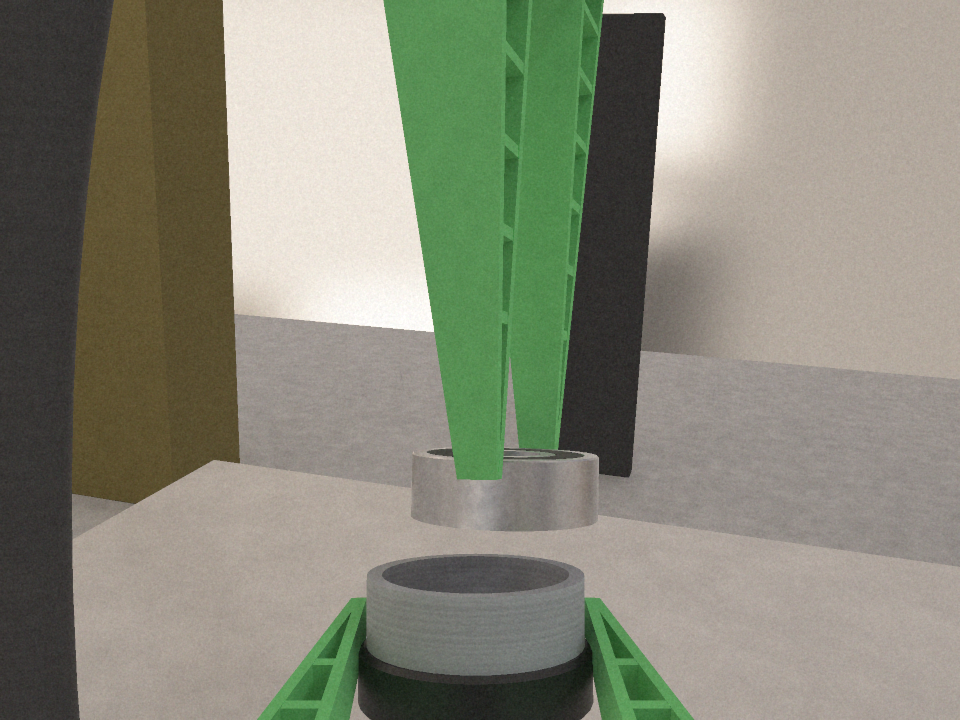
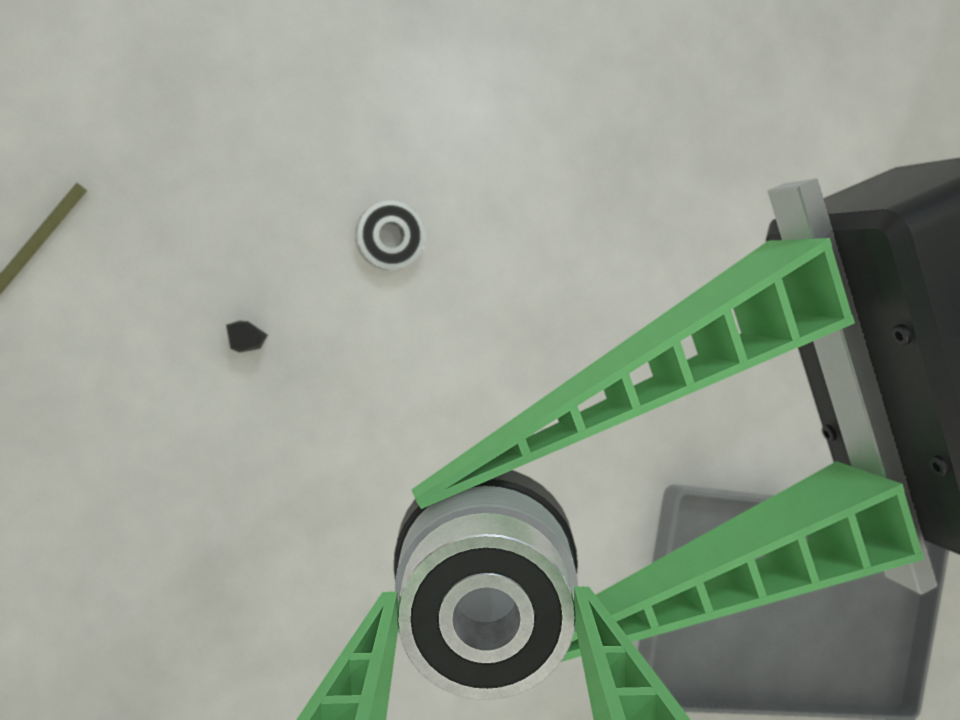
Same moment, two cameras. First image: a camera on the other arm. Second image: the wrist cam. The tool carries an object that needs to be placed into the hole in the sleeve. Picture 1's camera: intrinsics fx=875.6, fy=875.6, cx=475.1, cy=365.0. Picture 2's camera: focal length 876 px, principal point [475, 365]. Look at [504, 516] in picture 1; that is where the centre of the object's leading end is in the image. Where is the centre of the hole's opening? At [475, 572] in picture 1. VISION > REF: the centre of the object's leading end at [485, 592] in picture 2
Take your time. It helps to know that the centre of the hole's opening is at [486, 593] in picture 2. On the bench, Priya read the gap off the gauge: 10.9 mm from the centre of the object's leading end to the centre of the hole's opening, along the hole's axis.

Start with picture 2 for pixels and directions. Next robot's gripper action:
Shift the object 0.006 m away from the camera. Then push it straight in.

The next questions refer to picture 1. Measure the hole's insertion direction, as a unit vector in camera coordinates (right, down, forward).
[0.00, 1.00, -0.04]

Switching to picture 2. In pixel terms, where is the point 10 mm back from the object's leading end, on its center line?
[486, 614]

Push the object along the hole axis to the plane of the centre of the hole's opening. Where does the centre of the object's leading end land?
[484, 570]

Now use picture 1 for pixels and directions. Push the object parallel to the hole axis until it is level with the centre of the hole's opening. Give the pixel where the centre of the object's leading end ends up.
[504, 574]

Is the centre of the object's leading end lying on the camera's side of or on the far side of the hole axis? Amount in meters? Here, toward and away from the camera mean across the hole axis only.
0.001 m to the camera's side
